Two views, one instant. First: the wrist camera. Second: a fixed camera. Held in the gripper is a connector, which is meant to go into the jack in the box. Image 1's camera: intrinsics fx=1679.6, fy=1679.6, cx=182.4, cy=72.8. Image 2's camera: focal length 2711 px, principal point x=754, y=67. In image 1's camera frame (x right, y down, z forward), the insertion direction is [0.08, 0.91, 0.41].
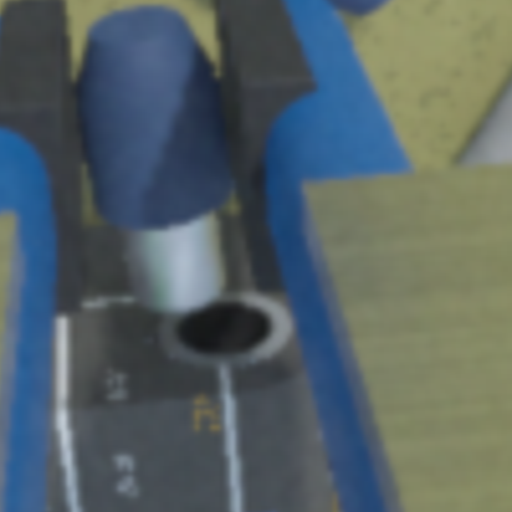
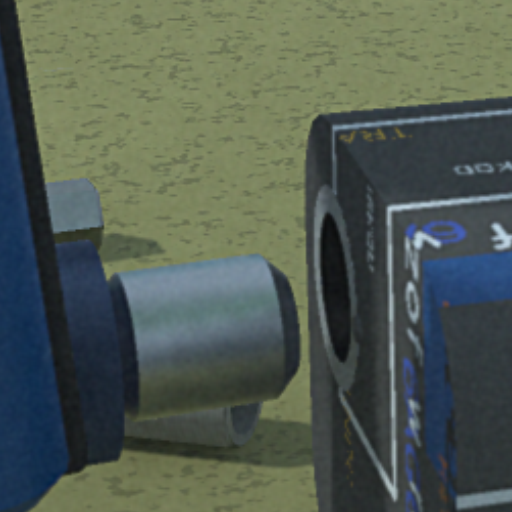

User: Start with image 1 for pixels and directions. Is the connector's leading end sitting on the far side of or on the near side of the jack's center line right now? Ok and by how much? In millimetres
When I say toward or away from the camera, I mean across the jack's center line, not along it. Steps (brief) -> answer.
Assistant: Image 1: tip at x=180, y=296, jack at x=224, y=328
Image 2: tip at x=287, y=323, jack at x=335, y=287
Let g be the gap along the axis, d the offset away from image 1's camera, and s the offset to the right in image 1
s ≈ -4.8 mm
In image 1 it looks 4.1 mm out along the axis: 0.84 g + 0.54 d + 0.01 s = 4.1
In image 2 it looks 2.3 mm across the axis (down is positive): 0.92 d - 0.39 s = 2.3
Solving: g = 4.6 mm, d = 0.5 mm
=> Far side, 0.5 mm

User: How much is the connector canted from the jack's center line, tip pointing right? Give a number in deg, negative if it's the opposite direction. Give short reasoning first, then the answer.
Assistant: Tip at x=180, y=296
30 mm back along its center line: x=142, y=67
If it were straight, that would be at x=158, y=66
The difference has a component of 15.8 px left
At about 9.01 px/mm, that's 15.8 / 9.01 = 1.8 mm
Its rear end leans asin(1.8 / 30) = 3° that way, so its tip points right
=> 3

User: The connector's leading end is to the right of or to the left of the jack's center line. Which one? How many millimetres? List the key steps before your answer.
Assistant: Tip at x=180, y=296, jack at x=224, y=328
Gap along the axis ≈ 4.7 mm
Pushed straight in, it lands at x=184, y=330
Its miss has a component of 40.5 px left
Scale that way ≈ 8.38 px/mm
Offset = 40.5 / 8.38 = 4.8 mm
=> Left, 4.8 mm

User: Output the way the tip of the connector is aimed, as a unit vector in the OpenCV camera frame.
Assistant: [0.14, 0.90, 0.41]

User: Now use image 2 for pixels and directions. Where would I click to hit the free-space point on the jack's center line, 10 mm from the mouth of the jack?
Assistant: x=206, y=302

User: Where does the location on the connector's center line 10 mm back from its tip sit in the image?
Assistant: x=155, y=342

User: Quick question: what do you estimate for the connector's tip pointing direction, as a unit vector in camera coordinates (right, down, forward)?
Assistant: [0.92, -0.11, 0.39]

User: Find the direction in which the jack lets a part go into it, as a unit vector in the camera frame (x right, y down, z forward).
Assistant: [0.94, -0.08, 0.34]

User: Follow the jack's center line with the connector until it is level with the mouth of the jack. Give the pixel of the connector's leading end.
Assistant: x=348, y=316

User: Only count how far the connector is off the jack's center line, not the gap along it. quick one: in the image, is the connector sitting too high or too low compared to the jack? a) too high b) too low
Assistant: b

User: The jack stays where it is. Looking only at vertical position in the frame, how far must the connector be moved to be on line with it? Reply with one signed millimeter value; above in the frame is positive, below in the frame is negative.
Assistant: +2.3 mm

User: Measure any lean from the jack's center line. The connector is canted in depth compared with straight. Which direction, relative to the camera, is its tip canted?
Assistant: Away from the camera

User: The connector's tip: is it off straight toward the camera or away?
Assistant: Away, by 3°.
